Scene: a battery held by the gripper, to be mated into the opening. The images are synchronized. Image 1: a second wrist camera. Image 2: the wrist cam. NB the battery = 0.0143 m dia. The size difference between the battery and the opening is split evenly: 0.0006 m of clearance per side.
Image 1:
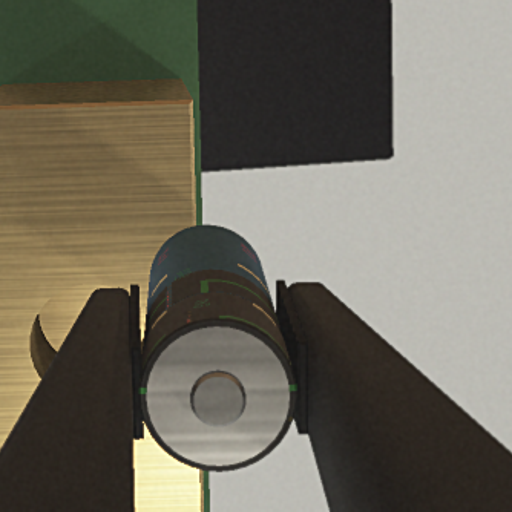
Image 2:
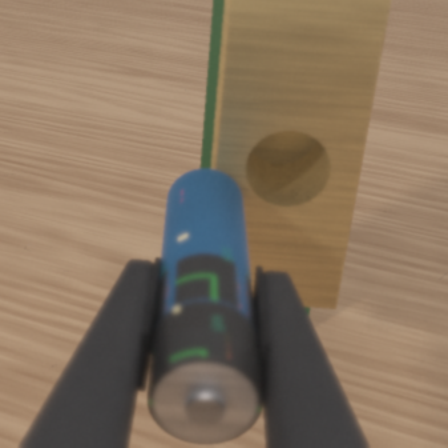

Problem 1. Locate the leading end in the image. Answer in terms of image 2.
(204, 201)
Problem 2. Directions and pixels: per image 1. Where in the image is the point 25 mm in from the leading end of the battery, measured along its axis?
(211, 329)
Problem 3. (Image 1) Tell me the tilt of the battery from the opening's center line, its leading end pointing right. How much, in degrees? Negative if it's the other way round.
2
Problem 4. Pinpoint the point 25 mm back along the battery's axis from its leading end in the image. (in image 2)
(204, 281)
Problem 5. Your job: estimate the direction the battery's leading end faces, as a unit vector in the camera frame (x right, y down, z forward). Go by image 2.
[0.03, -0.40, 0.92]
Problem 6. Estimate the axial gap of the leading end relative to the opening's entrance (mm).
0.4
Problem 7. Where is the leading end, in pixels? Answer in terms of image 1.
(206, 280)
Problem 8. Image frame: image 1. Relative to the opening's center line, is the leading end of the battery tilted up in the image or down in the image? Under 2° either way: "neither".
neither
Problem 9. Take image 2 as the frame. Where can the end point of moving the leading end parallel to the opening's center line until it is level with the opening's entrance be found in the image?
(204, 200)
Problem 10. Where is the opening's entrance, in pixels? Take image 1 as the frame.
(91, 344)
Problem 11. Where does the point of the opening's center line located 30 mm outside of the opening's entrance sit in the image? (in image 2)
(303, 263)
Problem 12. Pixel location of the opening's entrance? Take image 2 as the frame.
(287, 169)
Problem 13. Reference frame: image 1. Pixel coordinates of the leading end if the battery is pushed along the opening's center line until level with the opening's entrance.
(206, 279)
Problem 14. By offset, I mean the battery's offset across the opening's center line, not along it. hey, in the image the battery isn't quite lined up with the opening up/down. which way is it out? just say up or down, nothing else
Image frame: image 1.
up
